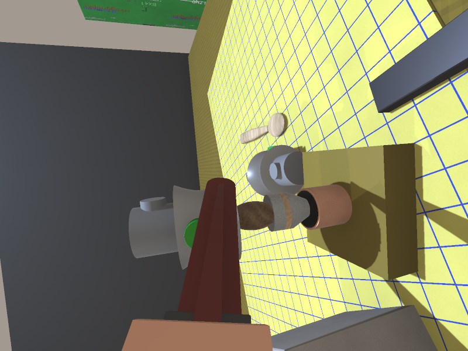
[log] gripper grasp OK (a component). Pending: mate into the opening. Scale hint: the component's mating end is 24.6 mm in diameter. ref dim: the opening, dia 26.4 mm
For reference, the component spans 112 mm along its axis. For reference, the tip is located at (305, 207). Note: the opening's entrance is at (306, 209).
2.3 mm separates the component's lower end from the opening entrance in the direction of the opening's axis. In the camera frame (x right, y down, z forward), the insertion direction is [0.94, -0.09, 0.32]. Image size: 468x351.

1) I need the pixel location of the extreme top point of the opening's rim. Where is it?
(302, 190)
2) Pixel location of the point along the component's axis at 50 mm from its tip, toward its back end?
(234, 218)
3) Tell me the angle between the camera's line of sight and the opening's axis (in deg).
57°
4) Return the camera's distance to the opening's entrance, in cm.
18.4 cm
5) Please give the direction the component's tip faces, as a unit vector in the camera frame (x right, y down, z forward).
[0.98, -0.12, 0.16]
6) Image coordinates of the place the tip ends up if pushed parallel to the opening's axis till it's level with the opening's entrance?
(308, 207)
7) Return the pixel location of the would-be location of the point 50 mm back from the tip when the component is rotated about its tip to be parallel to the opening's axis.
(237, 218)
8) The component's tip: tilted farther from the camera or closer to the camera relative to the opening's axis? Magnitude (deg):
closer, 9°
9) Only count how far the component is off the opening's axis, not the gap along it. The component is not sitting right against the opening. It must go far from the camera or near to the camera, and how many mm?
Far from the camera, by 3.7 mm.
